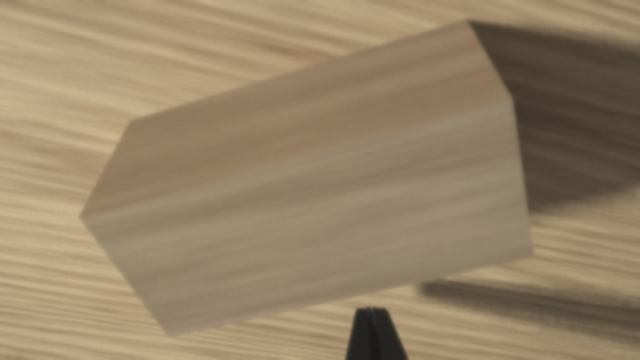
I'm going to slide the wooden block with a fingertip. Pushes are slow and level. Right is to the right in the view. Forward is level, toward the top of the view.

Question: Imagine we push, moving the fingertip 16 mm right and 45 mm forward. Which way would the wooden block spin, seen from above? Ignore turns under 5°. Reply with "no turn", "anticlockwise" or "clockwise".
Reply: anticlockwise

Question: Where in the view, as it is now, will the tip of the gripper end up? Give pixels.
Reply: [476, 142]

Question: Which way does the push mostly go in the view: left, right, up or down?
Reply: up

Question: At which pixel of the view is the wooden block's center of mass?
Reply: [313, 182]

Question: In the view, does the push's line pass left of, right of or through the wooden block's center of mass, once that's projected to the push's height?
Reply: Right of it

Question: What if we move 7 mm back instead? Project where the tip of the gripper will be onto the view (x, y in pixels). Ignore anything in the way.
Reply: [369, 336]
